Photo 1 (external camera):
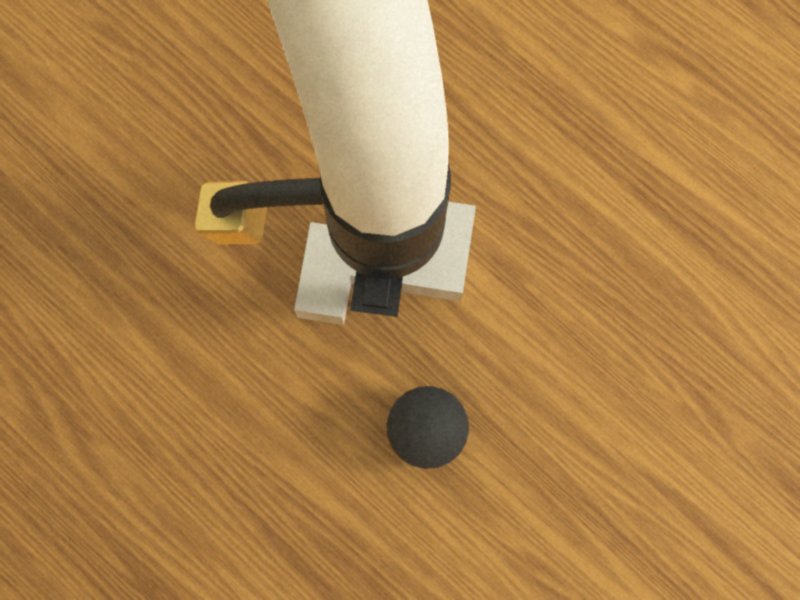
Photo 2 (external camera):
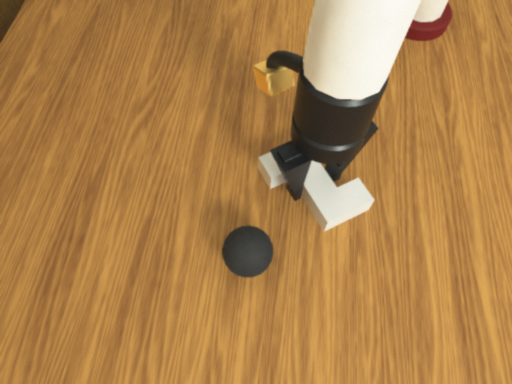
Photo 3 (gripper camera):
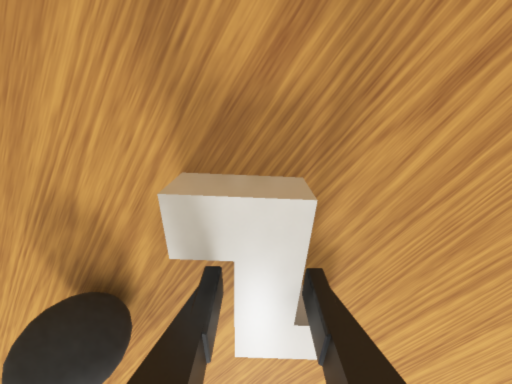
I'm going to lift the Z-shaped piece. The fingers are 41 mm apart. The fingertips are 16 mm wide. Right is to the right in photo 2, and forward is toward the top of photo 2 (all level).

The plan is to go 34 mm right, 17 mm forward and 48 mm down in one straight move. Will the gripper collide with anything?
Yes
